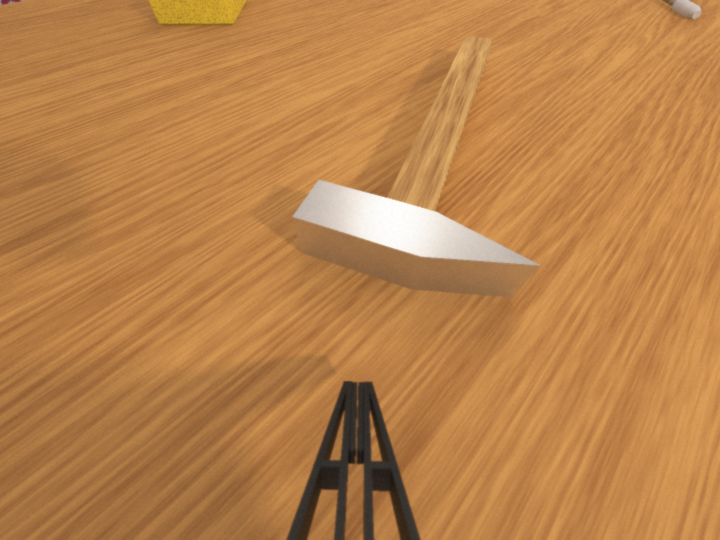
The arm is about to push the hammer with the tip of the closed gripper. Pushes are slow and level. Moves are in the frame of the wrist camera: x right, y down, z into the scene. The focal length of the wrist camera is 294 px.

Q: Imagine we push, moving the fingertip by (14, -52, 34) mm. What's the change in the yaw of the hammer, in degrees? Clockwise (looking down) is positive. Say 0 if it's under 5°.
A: 0
